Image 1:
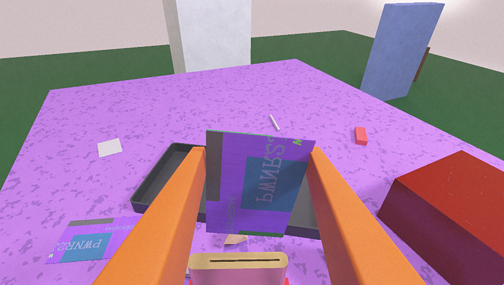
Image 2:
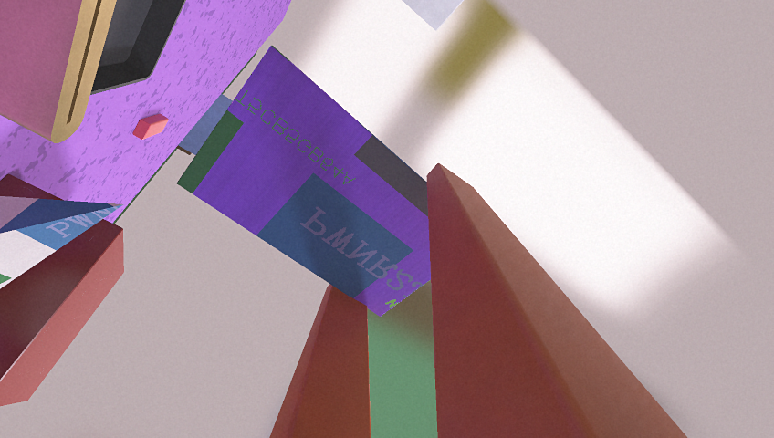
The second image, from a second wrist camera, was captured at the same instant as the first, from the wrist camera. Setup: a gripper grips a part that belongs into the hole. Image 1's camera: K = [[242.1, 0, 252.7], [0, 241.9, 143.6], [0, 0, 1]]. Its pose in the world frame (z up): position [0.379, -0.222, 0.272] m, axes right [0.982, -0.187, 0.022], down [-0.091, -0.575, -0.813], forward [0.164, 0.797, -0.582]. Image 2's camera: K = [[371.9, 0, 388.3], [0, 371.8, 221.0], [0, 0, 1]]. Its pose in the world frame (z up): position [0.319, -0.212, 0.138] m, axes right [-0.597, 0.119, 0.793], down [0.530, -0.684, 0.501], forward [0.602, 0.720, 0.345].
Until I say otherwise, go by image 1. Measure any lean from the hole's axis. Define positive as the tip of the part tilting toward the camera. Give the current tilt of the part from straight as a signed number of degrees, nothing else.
-2

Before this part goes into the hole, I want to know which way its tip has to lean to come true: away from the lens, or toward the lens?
Toward the lens

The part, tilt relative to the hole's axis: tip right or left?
Left

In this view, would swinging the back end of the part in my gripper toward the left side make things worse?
No

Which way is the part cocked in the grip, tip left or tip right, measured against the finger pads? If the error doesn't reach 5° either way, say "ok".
Left

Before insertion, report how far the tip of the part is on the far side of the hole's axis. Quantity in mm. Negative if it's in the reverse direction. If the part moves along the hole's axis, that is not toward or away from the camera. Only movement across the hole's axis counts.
-0.1

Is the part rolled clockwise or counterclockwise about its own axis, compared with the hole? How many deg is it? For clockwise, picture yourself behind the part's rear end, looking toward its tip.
Clockwise, 2°
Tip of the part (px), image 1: (244, 234)
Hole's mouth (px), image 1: (244, 260)
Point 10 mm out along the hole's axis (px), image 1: (245, 253)
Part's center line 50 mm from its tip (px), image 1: (253, 185)
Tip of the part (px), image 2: (218, 121)
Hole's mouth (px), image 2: (89, 40)
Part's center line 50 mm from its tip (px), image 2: (354, 223)
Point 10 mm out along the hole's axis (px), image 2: (130, 66)
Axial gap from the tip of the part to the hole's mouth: 34.2 mm
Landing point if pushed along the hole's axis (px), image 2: (89, 40)
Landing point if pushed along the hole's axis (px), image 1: (244, 260)
